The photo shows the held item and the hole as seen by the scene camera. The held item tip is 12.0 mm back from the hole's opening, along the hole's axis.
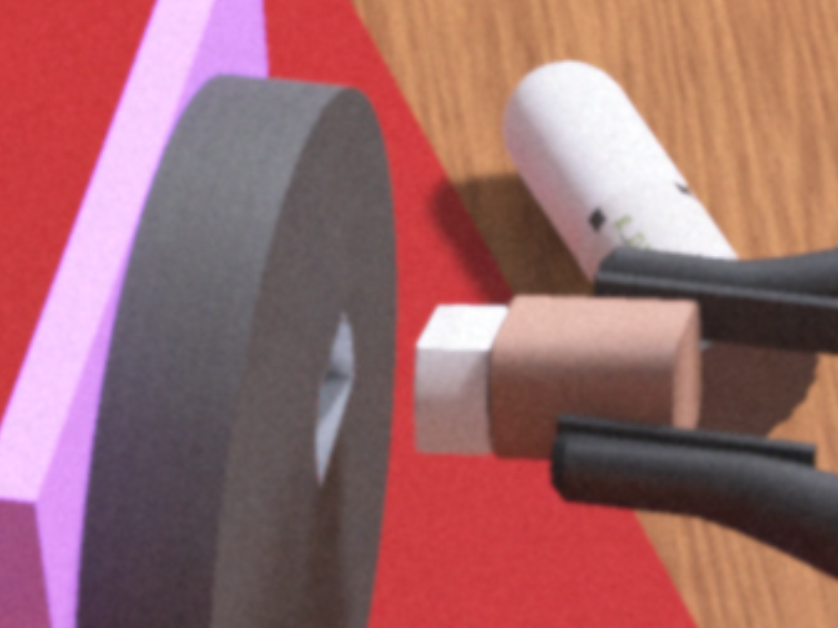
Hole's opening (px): [333, 393]
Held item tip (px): [429, 374]
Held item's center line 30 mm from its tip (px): [671, 382]
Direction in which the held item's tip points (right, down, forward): [-0.99, -0.04, 0.12]
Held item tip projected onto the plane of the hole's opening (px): [333, 363]

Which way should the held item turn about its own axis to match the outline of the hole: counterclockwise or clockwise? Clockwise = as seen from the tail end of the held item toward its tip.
Counterclockwise

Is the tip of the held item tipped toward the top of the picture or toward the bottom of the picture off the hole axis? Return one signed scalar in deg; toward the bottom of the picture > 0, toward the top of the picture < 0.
5

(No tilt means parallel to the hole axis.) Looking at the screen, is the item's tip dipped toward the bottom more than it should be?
Yes

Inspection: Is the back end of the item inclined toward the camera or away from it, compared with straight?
The back end is inclined 2° toward the camera.

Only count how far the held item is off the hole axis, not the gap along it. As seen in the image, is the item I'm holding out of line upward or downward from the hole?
upward

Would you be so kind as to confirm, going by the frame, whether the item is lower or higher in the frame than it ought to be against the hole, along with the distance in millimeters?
Higher, 3.6 mm
